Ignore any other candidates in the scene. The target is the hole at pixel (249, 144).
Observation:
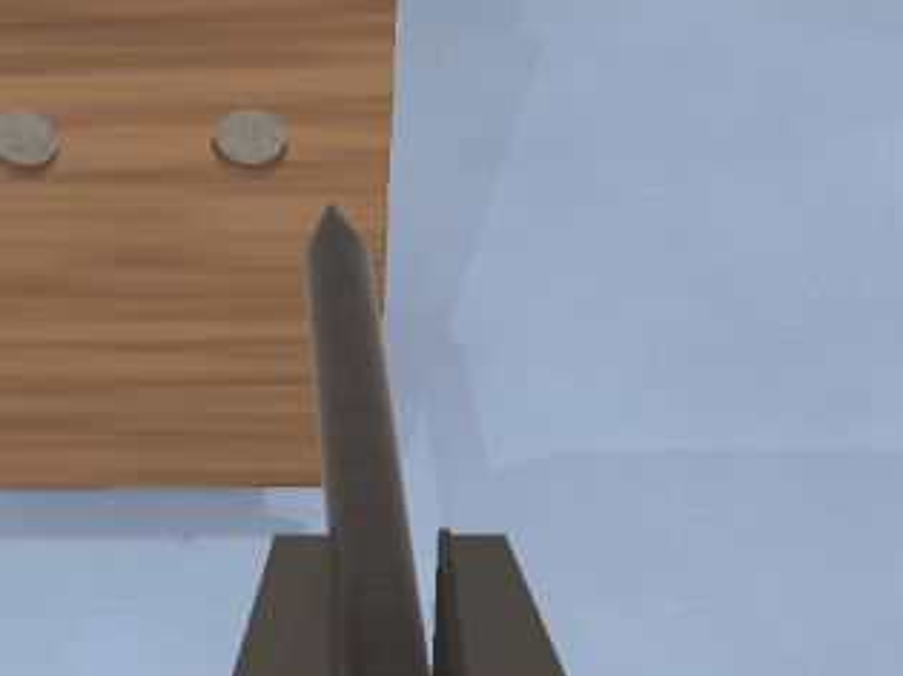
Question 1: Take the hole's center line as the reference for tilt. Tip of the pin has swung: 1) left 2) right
1

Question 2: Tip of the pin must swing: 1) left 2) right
2

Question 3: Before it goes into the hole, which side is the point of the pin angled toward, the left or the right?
It's angled toward the left.

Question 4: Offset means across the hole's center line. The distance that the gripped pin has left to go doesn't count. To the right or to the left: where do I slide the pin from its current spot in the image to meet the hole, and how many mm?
To the left, 7 mm

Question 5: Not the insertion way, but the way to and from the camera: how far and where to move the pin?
3 mm farther from the camera

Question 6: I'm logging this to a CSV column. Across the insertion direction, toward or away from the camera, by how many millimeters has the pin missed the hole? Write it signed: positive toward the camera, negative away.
3

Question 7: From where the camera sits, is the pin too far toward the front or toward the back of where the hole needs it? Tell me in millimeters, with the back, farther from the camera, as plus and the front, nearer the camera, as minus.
-3 mm
